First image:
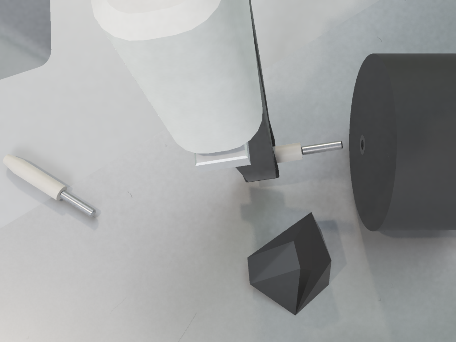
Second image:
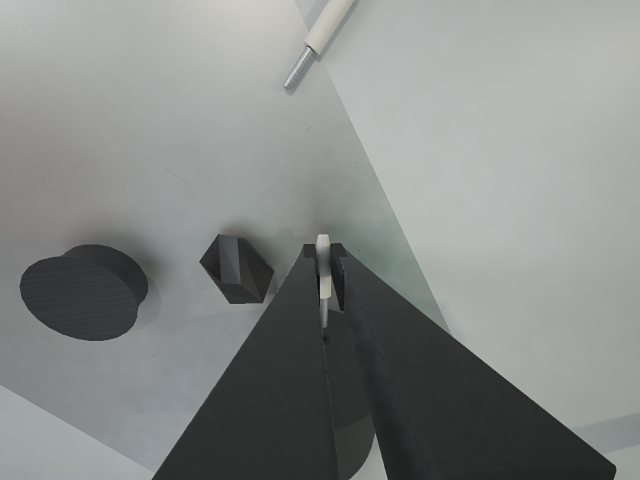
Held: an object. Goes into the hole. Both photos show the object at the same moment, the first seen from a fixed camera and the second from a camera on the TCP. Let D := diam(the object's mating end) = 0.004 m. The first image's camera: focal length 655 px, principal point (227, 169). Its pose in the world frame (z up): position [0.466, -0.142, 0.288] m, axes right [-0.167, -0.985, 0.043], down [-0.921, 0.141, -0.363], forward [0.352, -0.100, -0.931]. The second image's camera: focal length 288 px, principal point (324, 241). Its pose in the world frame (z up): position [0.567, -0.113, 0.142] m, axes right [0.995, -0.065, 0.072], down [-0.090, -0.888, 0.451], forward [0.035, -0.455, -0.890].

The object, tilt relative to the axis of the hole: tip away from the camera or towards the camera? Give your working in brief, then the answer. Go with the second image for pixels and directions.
Tip at (323, 326)
30 mm back along its center line: (323, 273)
If it were straight, that would be at (328, 279)
The difference has a component of 6.8 px away from the camera
At about 1.12 px/mm, that's 6.8 / 1.12 = 6.1 mm
Its rear end leans asin(6.1 / 30) = 12° that way, so its tip points towards the camera
Answer: towards
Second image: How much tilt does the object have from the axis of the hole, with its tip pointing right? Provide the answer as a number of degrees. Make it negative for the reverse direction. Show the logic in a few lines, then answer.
Tip at (323, 326)
30 mm back along its center line: (323, 273)
If it were straight, that would be at (328, 279)
The difference has a component of 5.8 px left
At about 2.03 px/mm, that's 5.8 / 2.03 = 2.9 mm
Its rear end leans asin(2.9 / 30) = 6° that way, so its tip points right
Answer: 6
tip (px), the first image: (342, 144)
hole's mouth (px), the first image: (362, 144)
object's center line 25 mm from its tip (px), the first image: (285, 153)
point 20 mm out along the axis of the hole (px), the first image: (317, 144)
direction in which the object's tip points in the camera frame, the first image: [0.98, -0.15, -0.13]
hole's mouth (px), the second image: (322, 338)
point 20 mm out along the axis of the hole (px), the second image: (325, 309)
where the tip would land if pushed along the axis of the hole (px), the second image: (322, 339)
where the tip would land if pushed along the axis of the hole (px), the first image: (362, 144)
